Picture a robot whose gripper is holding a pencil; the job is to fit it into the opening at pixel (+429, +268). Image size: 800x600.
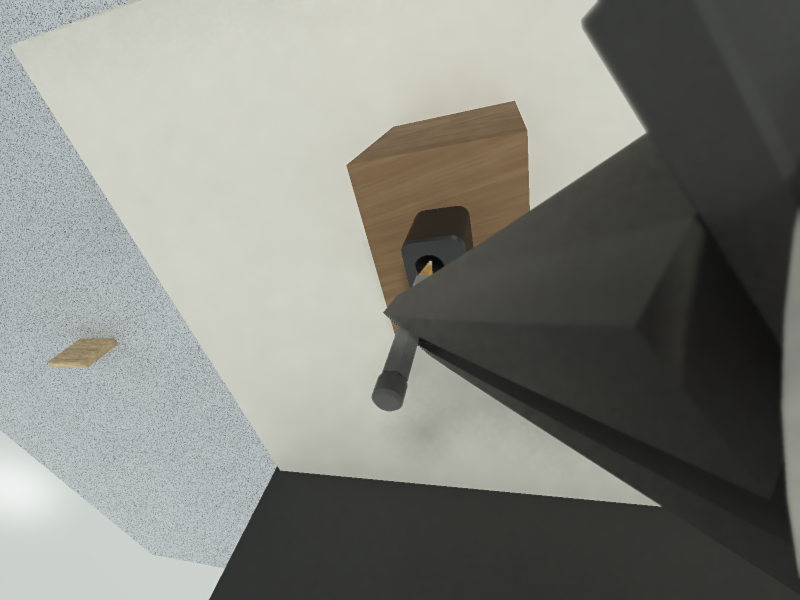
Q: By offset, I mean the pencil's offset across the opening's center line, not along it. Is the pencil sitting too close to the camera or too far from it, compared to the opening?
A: Too close

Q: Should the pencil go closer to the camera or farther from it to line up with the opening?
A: Farther
